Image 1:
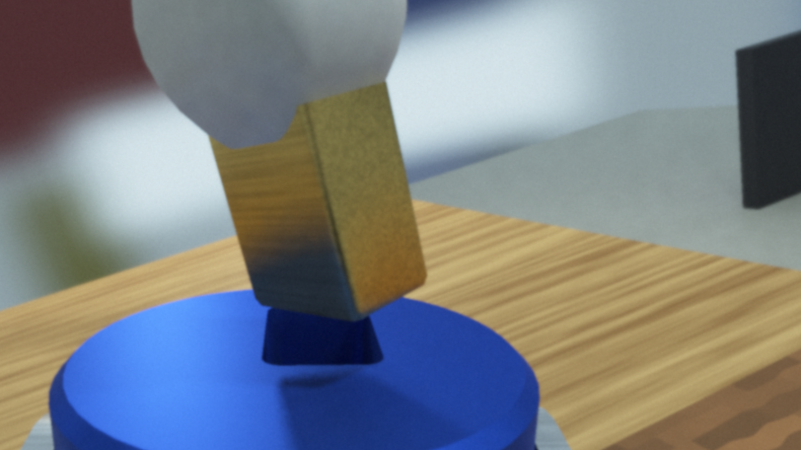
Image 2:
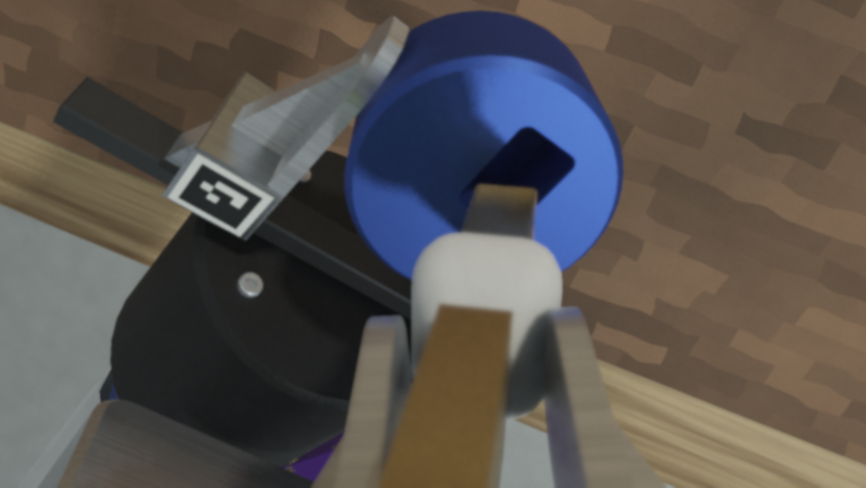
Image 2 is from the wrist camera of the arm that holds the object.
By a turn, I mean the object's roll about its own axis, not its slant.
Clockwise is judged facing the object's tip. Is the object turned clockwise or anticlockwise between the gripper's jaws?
anticlockwise

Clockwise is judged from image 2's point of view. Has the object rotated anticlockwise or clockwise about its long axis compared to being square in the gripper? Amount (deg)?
clockwise, 4 degrees
